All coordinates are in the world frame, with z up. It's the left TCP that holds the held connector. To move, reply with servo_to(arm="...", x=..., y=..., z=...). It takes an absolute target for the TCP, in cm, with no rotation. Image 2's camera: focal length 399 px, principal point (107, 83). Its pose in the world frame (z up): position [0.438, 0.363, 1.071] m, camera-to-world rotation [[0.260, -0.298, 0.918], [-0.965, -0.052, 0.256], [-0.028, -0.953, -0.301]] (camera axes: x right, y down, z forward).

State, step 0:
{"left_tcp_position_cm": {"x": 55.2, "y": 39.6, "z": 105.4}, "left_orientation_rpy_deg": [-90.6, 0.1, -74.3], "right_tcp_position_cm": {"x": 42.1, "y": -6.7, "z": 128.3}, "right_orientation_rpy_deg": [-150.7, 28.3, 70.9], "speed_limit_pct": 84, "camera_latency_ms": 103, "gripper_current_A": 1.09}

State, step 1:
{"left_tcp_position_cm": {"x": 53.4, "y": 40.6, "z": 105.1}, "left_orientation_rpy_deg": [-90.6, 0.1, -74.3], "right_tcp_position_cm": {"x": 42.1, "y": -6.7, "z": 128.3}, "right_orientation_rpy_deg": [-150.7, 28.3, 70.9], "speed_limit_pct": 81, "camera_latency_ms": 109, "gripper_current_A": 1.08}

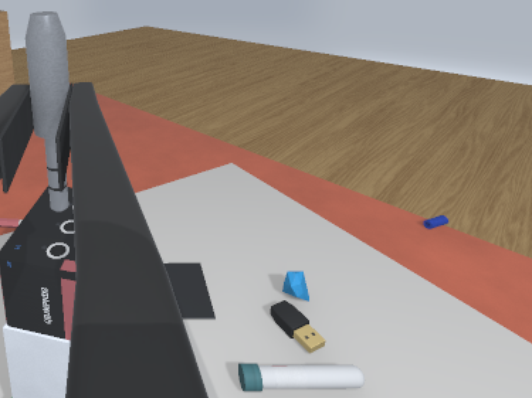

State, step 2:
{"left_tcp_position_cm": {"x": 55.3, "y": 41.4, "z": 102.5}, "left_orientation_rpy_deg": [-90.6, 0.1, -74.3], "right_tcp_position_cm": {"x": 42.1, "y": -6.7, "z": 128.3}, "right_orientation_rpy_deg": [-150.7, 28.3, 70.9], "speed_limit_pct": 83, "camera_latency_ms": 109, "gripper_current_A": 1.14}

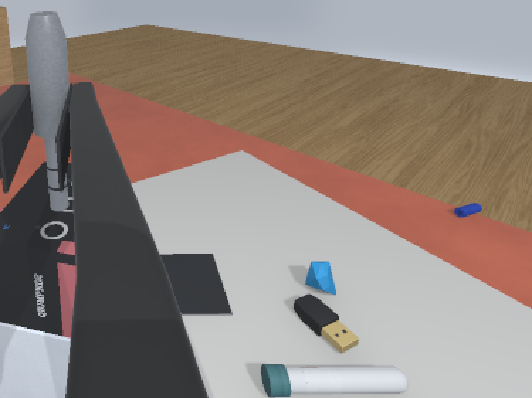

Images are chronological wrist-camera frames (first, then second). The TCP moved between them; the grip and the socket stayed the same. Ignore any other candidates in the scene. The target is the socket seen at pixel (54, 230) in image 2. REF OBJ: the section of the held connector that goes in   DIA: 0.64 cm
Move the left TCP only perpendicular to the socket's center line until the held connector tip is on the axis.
servo_to(arm="left", x=55.1, y=41.6, z=102.5)
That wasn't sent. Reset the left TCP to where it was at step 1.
servo_to(arm="left", x=53.4, y=40.6, z=105.1)
